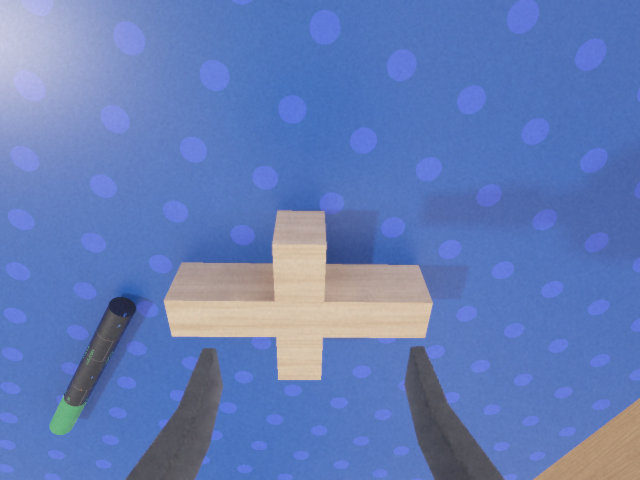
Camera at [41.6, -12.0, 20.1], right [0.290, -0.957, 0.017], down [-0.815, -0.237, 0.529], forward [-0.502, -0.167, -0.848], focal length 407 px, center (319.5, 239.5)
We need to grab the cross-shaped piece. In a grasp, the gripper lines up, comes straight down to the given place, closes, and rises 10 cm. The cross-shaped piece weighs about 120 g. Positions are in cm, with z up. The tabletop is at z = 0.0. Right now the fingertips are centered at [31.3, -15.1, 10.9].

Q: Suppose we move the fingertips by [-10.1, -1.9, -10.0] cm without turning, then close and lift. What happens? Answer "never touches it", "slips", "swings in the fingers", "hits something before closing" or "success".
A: success

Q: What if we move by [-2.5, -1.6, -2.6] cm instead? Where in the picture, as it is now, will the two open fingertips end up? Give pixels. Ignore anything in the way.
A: [259, 365] and [405, 364]

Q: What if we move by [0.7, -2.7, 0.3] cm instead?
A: [304, 376] and [492, 374]

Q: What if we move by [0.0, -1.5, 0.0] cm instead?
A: [263, 376] and [446, 374]

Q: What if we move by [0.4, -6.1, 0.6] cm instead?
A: [399, 406] and [580, 404]
